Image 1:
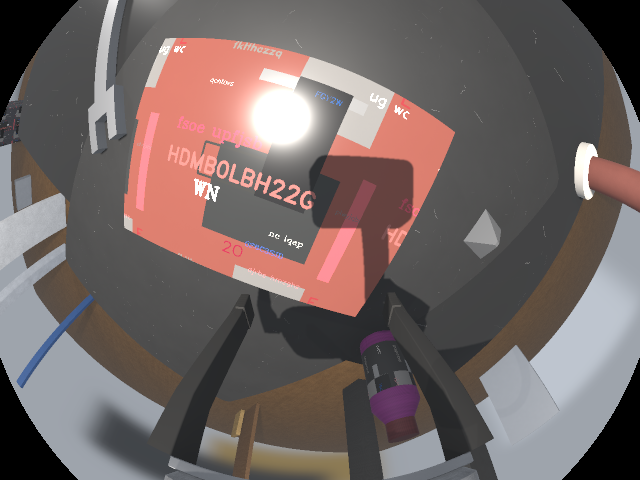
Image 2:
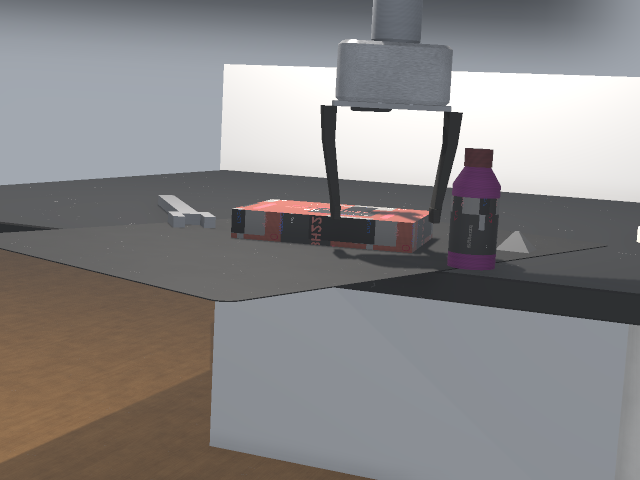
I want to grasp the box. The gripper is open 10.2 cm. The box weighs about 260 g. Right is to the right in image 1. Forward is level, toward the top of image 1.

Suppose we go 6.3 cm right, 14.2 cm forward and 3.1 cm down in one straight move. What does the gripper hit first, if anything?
The box
